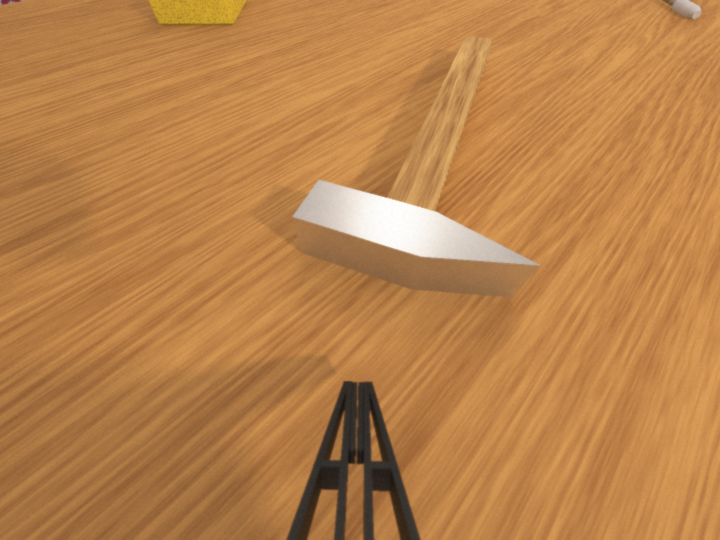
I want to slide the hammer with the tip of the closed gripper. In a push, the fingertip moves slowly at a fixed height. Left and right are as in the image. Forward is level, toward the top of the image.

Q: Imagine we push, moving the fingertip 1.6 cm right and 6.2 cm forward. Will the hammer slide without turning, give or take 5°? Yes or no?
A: Yes

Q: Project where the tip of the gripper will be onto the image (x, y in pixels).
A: (395, 235)

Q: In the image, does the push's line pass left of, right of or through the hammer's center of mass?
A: Through it
